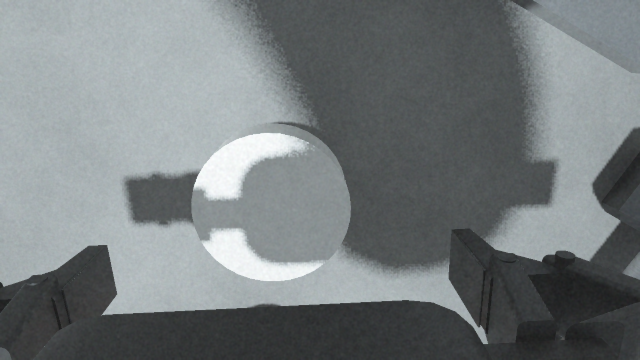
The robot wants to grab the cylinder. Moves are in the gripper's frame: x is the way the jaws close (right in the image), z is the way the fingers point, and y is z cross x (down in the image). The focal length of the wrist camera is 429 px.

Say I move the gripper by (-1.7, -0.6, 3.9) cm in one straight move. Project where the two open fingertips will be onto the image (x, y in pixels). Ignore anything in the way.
(109, 208) and (377, 197)

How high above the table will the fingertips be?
2.2 cm

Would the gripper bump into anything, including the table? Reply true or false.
false

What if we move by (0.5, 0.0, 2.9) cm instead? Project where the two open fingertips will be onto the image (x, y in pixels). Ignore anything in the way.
(159, 230) and (438, 218)

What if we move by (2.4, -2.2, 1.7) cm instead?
(195, 184) and (508, 170)
